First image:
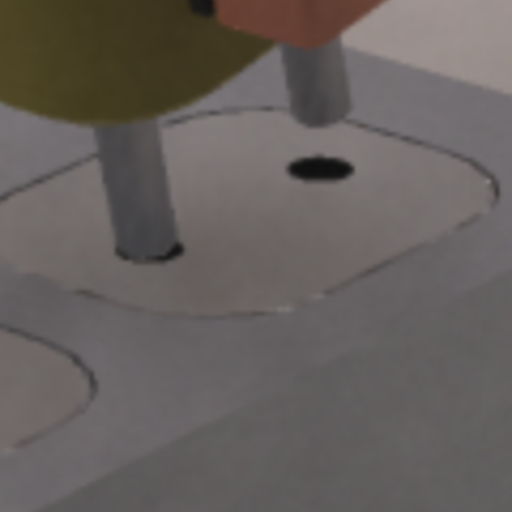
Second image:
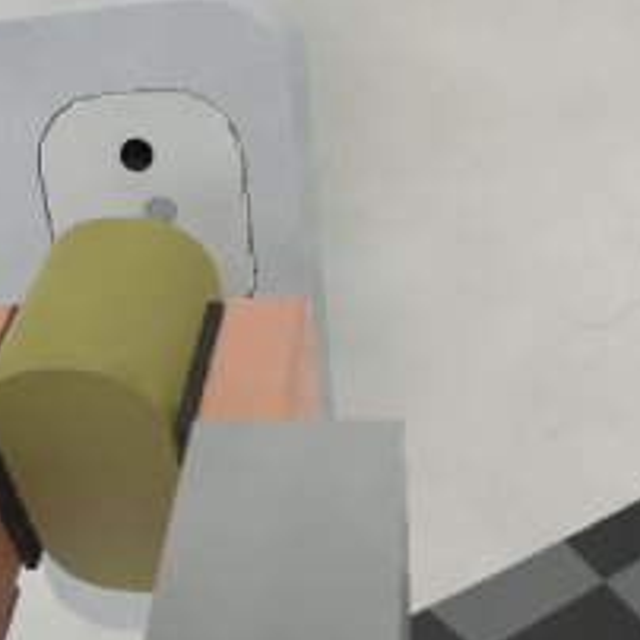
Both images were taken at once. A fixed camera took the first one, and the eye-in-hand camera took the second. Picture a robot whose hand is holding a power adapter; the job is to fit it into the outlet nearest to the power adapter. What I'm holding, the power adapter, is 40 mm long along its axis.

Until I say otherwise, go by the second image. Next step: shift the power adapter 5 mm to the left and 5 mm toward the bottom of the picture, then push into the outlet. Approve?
No. That move goes the wrong way. Tilt the power adapter's tail end 12° toward the top of the picture, pivoting on its tip. Shift the power adapter 5 mm to the left and 5 mm toward the top of the picture. Then push it straight in.
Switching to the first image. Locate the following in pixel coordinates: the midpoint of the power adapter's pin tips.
[236, 180]
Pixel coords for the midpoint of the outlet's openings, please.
[236, 208]
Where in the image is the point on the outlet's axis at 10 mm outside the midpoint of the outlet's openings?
[235, 78]
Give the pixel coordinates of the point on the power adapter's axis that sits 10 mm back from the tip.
[214, 56]
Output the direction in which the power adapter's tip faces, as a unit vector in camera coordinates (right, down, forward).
[0.16, 0.80, 0.58]
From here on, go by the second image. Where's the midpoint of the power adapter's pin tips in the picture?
[173, 267]
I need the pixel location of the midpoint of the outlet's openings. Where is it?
[146, 220]
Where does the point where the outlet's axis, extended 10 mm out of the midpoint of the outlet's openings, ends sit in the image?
[126, 247]
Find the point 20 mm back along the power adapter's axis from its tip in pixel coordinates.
[140, 365]
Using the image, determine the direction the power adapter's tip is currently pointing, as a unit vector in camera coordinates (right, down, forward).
[0.00, -0.69, 0.73]
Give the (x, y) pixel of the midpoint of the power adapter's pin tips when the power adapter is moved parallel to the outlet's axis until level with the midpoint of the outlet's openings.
[181, 252]
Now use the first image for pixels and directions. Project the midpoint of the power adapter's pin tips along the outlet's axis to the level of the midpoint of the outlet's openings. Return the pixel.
[237, 246]
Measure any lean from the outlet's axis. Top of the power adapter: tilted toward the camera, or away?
Toward
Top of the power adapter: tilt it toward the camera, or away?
Away
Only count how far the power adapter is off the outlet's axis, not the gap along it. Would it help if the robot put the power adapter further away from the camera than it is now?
Yes
